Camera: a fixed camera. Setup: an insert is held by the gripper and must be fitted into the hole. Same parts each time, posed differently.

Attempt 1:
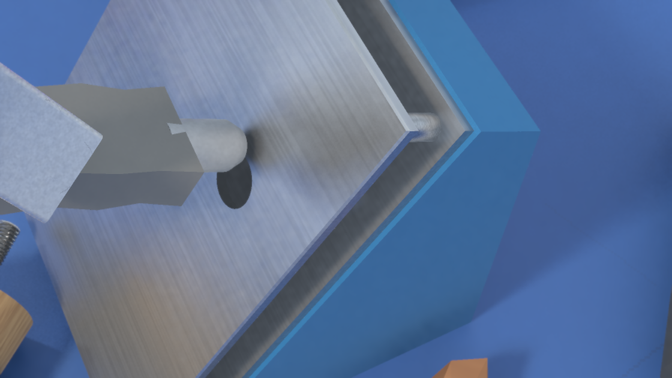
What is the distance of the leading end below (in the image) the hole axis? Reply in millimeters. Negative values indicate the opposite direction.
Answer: -7

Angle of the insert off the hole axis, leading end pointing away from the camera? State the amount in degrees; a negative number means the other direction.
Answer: -2.2

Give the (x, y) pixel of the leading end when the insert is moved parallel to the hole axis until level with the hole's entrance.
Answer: (244, 145)

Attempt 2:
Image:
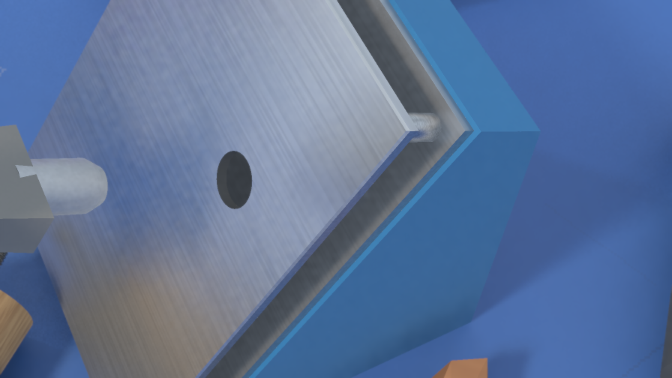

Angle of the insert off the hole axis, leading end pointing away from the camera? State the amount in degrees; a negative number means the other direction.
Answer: 0.1

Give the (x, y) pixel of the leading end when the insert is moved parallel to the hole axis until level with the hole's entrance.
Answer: (220, 180)
